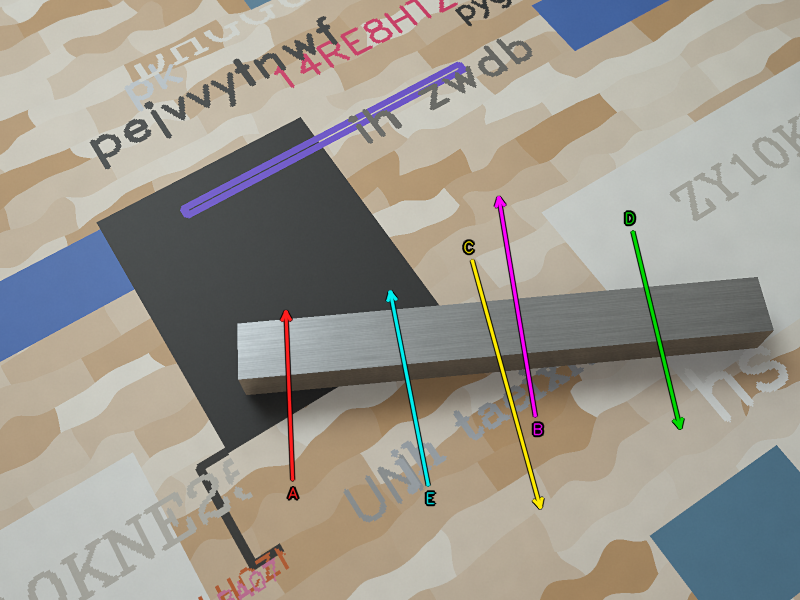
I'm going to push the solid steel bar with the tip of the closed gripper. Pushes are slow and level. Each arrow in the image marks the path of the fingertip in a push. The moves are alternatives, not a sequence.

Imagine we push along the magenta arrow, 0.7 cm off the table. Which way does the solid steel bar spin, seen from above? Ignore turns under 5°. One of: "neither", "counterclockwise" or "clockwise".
counterclockwise

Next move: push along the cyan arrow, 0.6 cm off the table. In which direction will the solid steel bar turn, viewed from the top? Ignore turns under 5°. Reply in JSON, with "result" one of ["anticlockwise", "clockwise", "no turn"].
{"result": "clockwise"}

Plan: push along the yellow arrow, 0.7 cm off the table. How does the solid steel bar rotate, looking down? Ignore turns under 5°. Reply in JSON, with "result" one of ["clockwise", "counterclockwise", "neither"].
{"result": "counterclockwise"}
